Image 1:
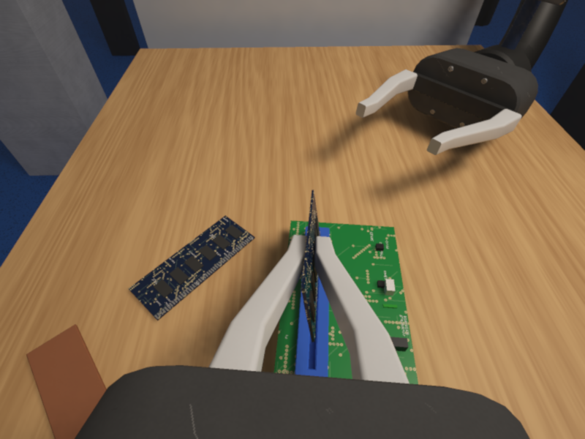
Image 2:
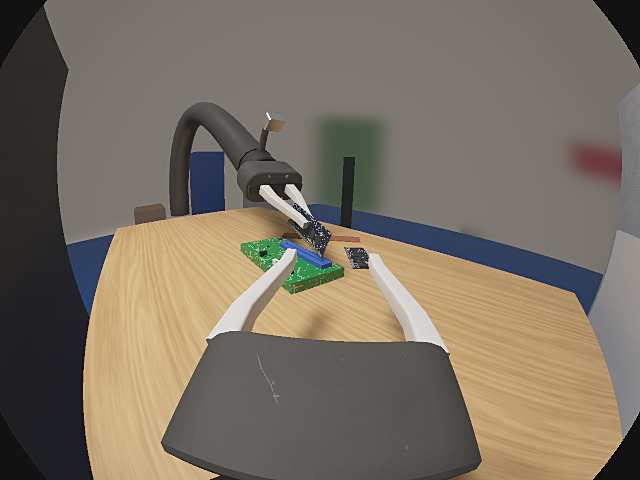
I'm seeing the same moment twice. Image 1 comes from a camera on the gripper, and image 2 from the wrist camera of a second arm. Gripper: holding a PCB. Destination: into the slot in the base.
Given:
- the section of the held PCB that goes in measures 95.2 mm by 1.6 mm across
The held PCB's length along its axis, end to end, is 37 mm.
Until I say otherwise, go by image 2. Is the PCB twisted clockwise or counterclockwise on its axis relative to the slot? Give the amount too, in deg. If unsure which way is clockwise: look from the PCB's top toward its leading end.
0°
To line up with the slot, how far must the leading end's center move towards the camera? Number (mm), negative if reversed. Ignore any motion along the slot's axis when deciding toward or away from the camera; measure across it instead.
0.1
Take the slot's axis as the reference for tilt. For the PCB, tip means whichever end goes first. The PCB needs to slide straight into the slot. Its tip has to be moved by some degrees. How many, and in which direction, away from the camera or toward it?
8 degrees, toward the camera.
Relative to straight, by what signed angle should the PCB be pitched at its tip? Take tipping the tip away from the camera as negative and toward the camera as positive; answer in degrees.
+8°
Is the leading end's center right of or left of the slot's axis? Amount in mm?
left, 0.3 mm
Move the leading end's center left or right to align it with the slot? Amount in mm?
right, 0.3 mm
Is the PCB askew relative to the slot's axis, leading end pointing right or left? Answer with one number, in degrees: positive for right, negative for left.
-19
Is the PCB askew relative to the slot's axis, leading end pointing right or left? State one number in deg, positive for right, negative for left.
-19
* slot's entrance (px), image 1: (314, 291)
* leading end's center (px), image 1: (316, 277)
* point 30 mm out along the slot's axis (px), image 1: (317, 267)
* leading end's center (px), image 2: (302, 238)
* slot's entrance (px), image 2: (302, 251)
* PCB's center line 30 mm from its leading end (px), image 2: (309, 220)
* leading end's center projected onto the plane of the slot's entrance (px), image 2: (302, 251)
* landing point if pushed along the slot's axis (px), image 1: (315, 292)
